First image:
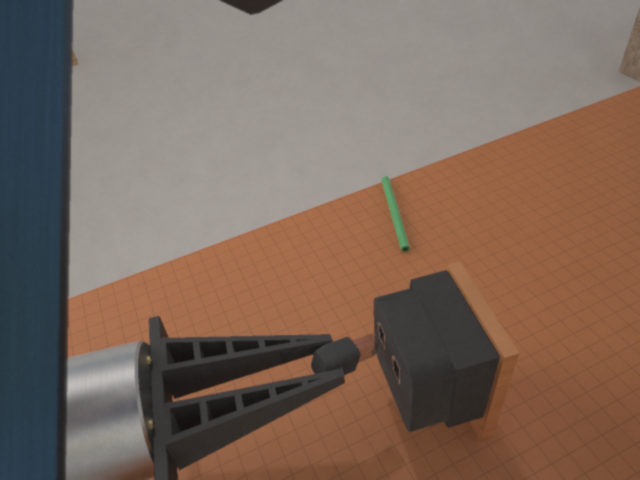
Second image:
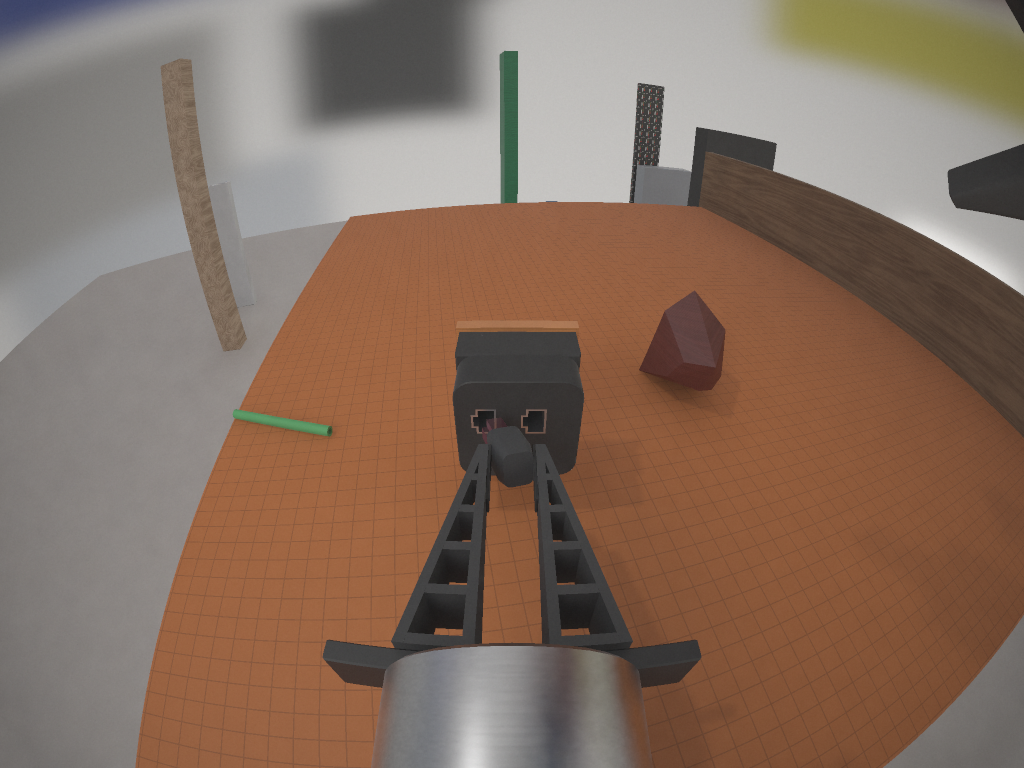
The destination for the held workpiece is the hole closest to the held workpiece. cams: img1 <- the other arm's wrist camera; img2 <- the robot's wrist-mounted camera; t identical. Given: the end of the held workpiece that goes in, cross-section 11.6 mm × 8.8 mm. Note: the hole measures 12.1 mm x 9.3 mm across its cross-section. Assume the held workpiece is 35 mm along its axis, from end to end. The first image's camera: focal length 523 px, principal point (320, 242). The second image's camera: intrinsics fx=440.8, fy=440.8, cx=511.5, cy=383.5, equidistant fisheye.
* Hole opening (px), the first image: (382, 335)
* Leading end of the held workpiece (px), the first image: (374, 344)
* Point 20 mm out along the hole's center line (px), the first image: (346, 345)
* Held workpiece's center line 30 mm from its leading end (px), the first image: (327, 363)
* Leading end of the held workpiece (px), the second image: (494, 430)
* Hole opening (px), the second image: (486, 421)
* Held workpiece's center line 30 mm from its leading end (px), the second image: (514, 462)
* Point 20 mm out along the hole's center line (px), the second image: (484, 453)
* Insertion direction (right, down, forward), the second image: [0.00, -0.58, 0.81]
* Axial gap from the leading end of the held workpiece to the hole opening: 6 mm
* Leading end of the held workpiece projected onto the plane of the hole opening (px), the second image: (494, 421)
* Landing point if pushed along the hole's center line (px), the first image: (384, 341)
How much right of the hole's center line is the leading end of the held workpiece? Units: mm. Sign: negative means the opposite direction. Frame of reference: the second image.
4
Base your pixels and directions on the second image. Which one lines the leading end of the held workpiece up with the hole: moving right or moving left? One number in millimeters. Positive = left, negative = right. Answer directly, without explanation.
4
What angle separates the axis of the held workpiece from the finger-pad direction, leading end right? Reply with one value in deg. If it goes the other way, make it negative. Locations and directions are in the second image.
-16
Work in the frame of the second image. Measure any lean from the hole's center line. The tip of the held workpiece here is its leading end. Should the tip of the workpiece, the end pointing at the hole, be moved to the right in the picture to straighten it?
Yes
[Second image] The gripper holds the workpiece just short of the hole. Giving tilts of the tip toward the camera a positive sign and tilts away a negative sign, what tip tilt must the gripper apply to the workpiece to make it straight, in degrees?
+18°
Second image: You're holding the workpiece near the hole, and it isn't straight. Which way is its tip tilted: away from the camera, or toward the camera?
away
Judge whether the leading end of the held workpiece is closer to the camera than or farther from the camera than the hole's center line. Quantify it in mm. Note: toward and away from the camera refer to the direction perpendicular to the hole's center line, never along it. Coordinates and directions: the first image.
Closer, 2 mm
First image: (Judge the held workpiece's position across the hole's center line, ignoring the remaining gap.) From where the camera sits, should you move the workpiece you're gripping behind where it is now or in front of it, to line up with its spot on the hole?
Behind
